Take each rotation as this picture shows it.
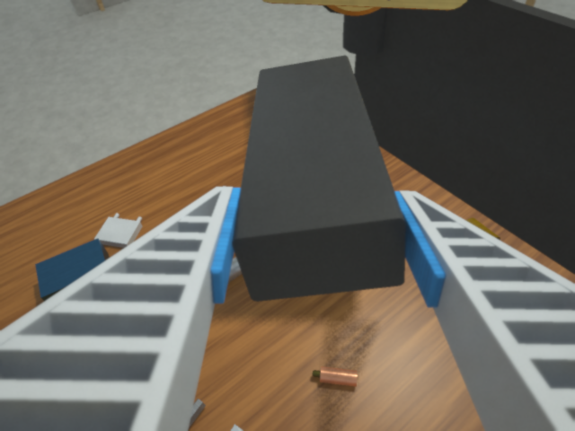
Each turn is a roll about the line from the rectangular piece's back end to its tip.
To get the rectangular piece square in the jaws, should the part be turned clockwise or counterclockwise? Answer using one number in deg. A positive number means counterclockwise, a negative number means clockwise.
-11
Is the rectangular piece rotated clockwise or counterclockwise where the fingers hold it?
Counterclockwise
